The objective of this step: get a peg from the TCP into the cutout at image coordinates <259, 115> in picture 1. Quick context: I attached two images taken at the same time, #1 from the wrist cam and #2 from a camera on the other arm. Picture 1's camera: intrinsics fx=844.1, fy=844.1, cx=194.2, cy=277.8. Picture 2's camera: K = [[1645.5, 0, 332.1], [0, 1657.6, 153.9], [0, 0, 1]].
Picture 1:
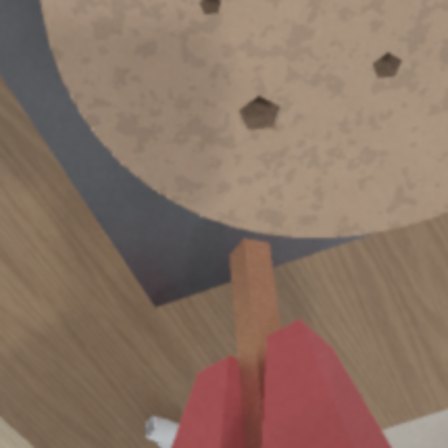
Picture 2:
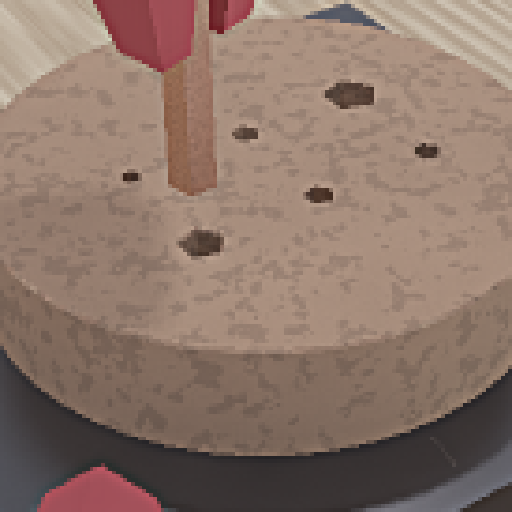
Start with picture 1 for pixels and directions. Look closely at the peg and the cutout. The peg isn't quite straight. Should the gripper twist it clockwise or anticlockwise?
clockwise
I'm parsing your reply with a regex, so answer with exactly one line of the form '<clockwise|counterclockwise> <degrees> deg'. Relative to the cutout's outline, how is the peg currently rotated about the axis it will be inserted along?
counterclockwise 16 deg
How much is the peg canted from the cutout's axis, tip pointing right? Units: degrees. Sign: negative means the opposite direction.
1
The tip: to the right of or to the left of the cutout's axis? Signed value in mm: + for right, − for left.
-5.3
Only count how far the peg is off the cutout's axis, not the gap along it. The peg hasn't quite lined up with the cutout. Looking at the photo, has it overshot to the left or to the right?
It has overshot to the left.
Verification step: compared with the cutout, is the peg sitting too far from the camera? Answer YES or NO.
YES
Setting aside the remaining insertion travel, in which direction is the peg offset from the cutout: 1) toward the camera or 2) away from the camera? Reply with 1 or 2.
2
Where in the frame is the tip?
(251, 254)
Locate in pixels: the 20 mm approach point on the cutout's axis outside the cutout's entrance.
(270, 178)
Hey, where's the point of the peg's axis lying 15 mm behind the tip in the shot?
(258, 313)
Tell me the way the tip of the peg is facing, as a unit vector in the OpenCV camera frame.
[-0.02, -0.68, 0.73]
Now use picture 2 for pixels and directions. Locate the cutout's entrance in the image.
(202, 242)
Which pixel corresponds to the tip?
(193, 181)
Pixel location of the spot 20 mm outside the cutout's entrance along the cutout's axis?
(198, 144)
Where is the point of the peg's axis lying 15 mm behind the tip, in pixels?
(189, 99)
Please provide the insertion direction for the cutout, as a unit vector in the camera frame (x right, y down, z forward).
[-0.02, 0.83, 0.56]
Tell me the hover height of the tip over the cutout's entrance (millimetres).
22.8
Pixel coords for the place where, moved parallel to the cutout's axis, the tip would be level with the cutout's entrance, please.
(197, 297)
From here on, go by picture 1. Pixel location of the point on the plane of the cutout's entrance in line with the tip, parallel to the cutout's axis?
(241, 178)
